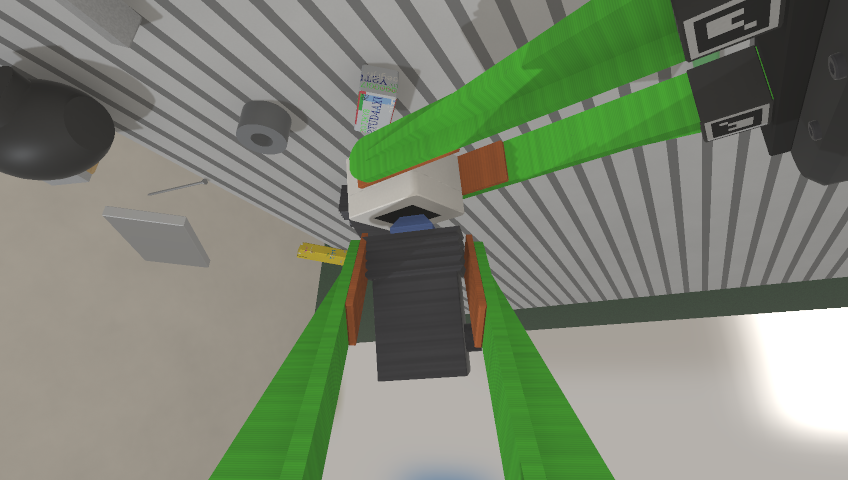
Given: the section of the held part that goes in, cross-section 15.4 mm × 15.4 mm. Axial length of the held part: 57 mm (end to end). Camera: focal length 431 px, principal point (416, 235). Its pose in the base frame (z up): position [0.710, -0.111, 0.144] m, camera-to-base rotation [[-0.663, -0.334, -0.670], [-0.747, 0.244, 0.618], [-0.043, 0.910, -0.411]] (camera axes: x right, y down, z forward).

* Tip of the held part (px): (413, 218)
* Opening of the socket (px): (407, 216)
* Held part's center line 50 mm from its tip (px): (424, 356)
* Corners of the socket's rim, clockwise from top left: (375, 218), (412, 205), (439, 215), (404, 226)
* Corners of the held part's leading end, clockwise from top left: (399, 217), (423, 214), (427, 220), (404, 222)
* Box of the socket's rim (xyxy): [375, 205, 439, 226]
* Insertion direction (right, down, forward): [-0.09, -0.96, 0.27]
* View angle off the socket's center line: 71.8°
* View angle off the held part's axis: 74.9°
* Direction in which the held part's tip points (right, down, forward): [-0.08, -0.97, 0.22]
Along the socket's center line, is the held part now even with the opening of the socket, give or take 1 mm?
Yes
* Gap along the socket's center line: 0.5 mm
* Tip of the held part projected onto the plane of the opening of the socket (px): (413, 217)
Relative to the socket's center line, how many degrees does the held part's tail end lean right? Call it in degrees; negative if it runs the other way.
-0.8
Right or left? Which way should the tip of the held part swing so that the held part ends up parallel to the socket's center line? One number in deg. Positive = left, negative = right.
0.8
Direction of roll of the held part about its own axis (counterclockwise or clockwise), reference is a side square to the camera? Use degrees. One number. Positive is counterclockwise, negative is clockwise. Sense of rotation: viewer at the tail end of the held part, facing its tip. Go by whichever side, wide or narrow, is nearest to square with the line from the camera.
9.4
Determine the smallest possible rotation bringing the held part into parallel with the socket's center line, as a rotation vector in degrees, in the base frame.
[2, 2, 0]
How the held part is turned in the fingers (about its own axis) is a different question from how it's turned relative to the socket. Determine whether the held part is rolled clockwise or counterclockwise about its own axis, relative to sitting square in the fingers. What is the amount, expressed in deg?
Counterclockwise, 10.4°
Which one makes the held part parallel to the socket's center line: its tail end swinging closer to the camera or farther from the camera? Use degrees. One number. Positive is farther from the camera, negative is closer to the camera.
-2.9
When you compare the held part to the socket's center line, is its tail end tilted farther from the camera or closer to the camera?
Farther
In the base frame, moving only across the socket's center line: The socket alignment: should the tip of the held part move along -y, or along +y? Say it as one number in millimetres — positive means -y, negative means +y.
-0.7
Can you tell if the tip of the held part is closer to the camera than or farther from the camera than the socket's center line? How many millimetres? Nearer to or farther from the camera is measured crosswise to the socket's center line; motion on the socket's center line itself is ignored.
Farther, 1.5 mm
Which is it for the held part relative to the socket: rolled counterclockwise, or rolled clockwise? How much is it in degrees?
Clockwise, 26.5°
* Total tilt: 3.0°
